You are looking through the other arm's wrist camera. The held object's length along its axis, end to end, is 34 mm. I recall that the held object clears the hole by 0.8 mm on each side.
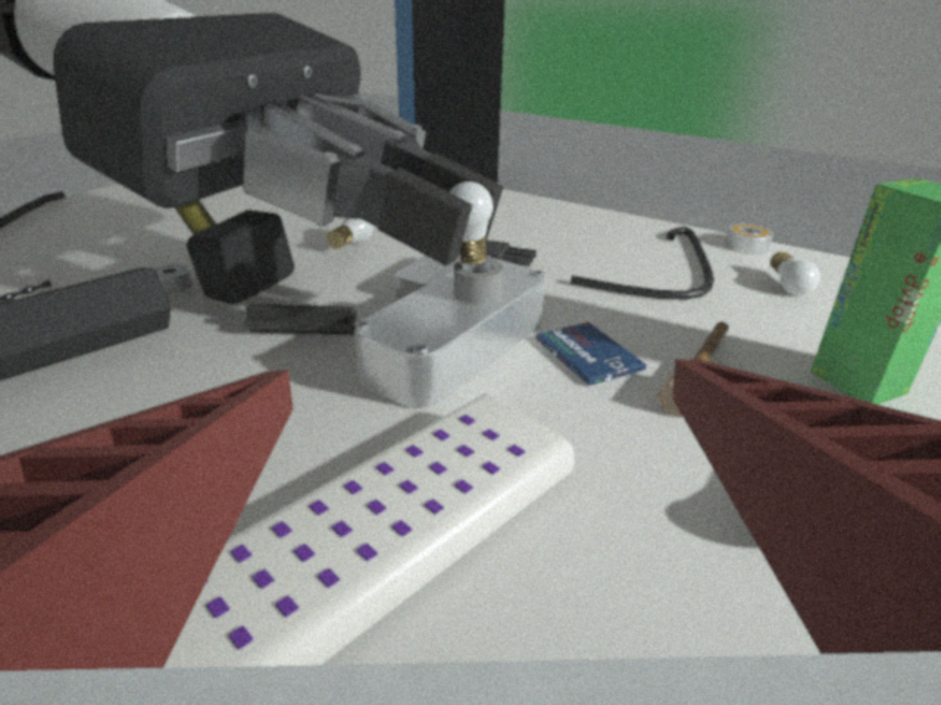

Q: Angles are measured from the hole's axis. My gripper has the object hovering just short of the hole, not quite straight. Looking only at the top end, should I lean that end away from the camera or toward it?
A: Away from the camera.
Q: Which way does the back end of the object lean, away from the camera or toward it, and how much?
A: Toward the camera, 8 degrees.
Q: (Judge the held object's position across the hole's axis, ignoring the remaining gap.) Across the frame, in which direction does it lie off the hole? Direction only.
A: left
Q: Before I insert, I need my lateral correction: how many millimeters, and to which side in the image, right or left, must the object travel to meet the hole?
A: 2.3 mm, right
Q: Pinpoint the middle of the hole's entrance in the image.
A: (478, 266)
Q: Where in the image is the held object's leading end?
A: (473, 258)
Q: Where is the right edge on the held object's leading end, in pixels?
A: (486, 257)
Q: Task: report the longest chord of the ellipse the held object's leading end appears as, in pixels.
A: 27 px
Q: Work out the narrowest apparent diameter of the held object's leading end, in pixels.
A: 14 px
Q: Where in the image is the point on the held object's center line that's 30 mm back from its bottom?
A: (467, 193)
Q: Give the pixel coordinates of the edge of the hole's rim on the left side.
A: (463, 266)
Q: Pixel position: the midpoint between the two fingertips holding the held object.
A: (476, 225)
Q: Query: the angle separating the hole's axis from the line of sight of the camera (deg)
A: 67°
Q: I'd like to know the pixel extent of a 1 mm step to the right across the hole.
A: 2.3
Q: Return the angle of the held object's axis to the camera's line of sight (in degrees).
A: 59°
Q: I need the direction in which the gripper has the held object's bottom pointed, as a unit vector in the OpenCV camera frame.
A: [0.08, 0.77, 0.63]
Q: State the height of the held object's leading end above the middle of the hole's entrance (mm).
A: 4.8 mm
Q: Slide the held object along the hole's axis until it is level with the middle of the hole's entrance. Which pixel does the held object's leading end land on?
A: (473, 268)
